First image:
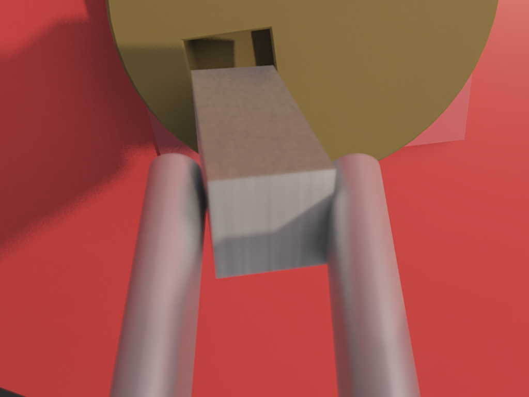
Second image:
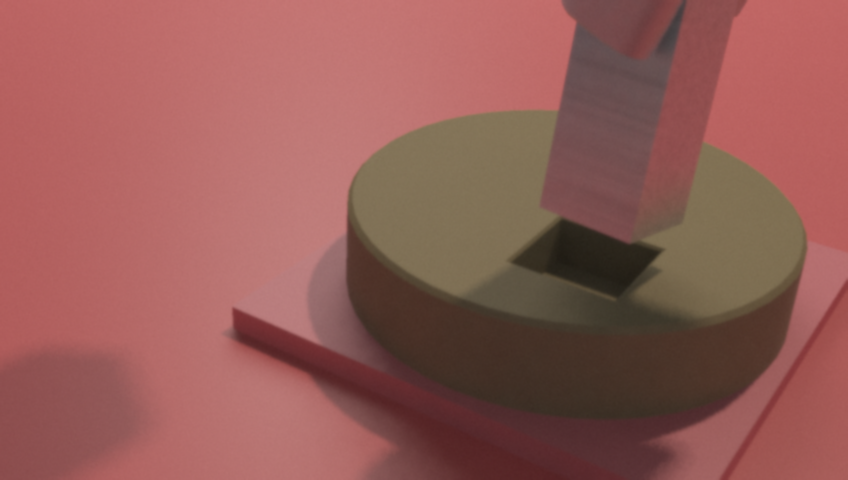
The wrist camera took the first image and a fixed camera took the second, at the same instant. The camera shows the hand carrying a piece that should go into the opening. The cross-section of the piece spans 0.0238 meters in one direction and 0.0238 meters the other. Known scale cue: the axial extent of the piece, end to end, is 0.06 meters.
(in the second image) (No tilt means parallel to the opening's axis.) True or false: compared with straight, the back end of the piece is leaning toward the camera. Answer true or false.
false

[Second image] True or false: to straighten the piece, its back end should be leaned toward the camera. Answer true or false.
true

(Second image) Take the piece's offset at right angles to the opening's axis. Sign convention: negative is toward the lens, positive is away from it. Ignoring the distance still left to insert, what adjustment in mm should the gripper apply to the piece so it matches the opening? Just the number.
1.6

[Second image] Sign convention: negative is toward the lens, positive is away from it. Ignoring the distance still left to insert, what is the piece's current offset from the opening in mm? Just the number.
-1.6

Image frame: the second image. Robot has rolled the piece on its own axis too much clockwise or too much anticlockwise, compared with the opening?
clockwise

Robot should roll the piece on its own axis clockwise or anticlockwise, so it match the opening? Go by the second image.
anticlockwise

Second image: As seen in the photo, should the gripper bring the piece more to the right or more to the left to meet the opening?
It should bring it more to the left.

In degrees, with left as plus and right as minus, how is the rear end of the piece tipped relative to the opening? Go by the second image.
-4°

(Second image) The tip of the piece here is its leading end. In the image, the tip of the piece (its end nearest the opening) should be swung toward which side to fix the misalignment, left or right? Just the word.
right

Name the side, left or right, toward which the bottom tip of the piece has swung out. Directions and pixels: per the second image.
left
